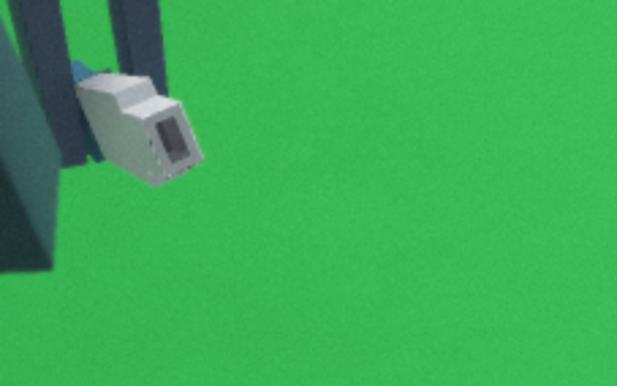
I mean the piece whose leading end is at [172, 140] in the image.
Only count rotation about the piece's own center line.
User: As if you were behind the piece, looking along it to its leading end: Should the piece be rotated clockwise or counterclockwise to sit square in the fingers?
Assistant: counterclockwise
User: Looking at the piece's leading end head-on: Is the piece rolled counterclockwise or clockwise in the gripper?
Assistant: counterclockwise
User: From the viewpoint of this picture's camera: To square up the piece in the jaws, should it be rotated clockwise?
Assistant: yes
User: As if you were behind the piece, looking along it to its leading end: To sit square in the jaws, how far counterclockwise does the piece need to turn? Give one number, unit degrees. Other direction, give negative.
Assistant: 14
